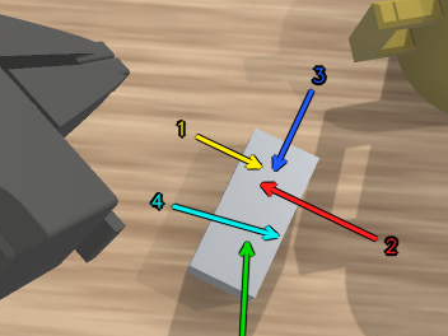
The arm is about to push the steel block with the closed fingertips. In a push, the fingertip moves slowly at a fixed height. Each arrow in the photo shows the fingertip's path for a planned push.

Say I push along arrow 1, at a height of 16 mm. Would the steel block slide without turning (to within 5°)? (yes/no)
no

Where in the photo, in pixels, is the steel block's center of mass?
(251, 216)

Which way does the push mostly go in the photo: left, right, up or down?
right
